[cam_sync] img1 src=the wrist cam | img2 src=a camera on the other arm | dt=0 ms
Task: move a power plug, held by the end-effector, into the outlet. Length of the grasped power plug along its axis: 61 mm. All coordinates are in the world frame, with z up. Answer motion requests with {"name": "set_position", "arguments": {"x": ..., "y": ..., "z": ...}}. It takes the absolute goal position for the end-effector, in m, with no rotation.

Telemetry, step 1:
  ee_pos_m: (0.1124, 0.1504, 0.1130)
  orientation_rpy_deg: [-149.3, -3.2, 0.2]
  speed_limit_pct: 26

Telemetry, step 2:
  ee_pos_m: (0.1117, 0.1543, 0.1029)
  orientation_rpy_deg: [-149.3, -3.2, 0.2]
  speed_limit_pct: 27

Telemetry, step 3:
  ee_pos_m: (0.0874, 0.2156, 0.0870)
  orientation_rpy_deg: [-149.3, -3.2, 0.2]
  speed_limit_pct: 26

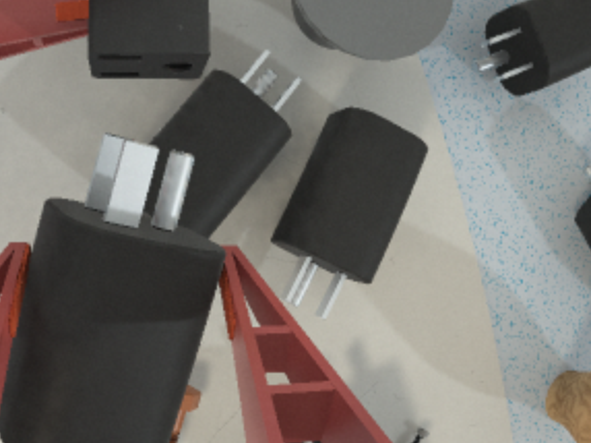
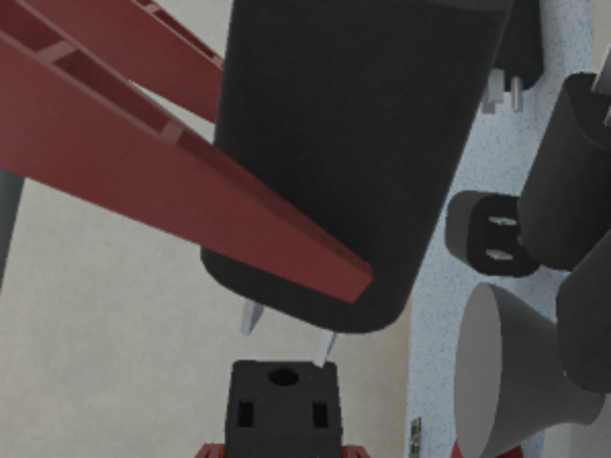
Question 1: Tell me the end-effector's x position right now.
0.0874
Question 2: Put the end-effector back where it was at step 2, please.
{"name": "set_position", "arguments": {"x": 0.1117, "y": 0.1543, "z": 0.1029}}
